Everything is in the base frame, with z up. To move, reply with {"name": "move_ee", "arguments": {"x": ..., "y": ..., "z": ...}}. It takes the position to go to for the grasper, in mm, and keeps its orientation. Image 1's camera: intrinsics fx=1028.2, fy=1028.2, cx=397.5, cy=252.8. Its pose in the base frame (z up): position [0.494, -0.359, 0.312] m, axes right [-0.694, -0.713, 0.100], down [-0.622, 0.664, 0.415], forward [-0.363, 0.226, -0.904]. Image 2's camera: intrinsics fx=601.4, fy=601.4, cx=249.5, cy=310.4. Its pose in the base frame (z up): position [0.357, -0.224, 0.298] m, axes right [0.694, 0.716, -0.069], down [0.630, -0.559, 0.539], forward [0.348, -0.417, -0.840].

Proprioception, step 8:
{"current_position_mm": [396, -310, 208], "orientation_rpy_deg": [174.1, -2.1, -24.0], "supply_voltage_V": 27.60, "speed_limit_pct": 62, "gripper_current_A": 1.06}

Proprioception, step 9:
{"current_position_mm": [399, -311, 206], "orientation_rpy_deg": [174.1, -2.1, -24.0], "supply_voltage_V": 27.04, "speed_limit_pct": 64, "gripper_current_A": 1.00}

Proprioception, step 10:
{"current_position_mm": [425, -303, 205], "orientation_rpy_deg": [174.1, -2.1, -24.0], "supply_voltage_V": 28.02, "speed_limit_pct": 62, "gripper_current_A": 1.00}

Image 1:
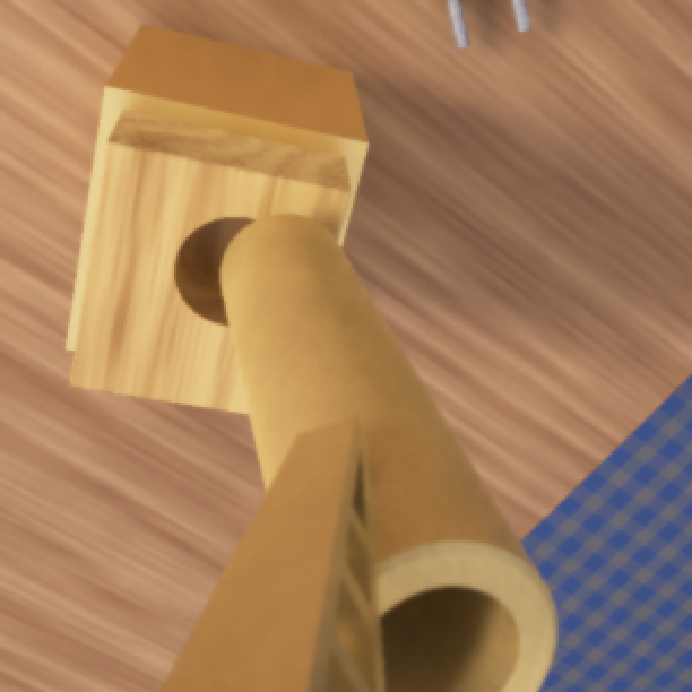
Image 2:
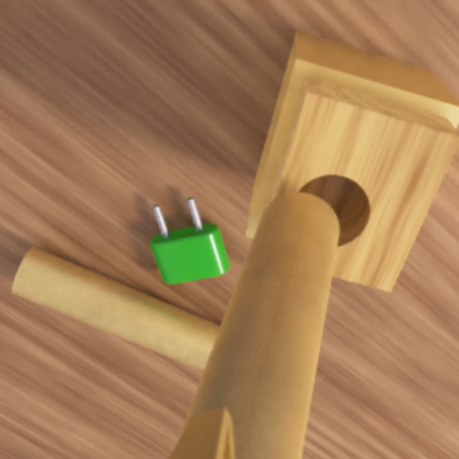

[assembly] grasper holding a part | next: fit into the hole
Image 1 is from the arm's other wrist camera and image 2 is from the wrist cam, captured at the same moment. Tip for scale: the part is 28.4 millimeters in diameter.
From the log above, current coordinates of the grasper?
[425, -303, 205]
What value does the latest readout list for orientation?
[174.1, -2.1, -24.0]
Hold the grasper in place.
{"name": "move_ee", "arguments": {"x": 425, "y": -303, "z": 205}}
